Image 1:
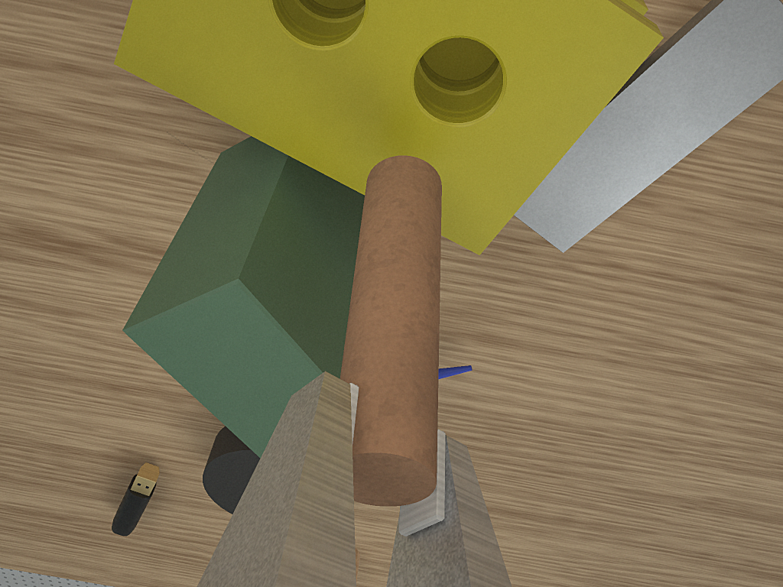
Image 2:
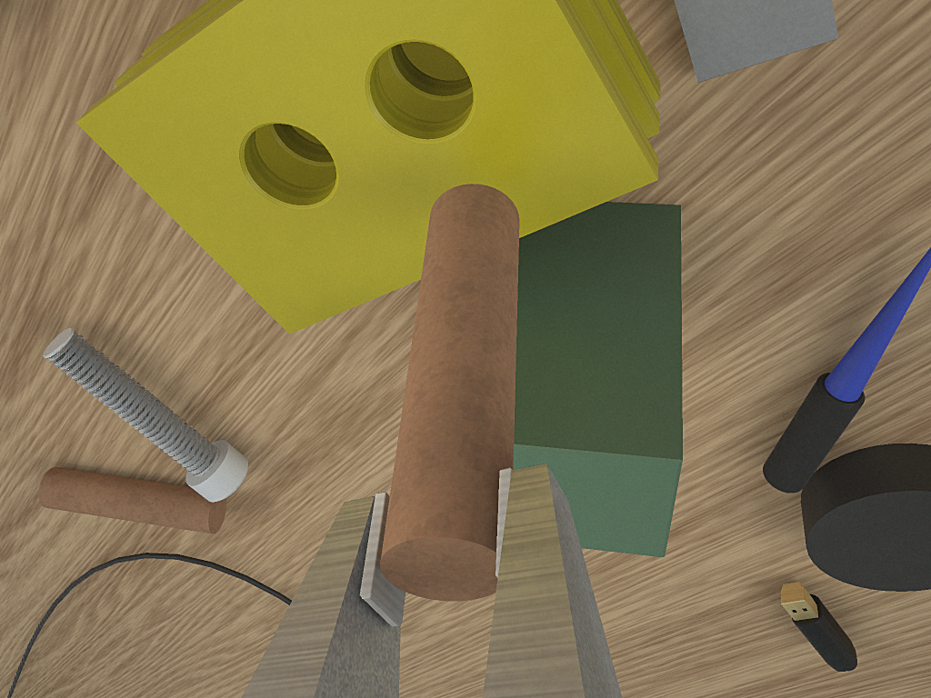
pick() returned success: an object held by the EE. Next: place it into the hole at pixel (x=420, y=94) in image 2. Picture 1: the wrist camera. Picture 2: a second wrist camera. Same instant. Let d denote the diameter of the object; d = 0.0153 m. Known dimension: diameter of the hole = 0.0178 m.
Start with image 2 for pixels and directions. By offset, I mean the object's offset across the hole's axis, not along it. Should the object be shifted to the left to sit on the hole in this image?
Yes

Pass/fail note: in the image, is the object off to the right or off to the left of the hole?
Off to the right

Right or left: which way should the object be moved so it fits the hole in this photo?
left

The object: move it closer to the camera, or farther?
Closer

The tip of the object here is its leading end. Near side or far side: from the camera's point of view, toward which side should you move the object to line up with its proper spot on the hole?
Near side

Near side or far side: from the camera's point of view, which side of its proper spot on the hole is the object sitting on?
Far side

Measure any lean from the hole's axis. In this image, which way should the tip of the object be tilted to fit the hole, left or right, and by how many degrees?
Right, 7 degrees
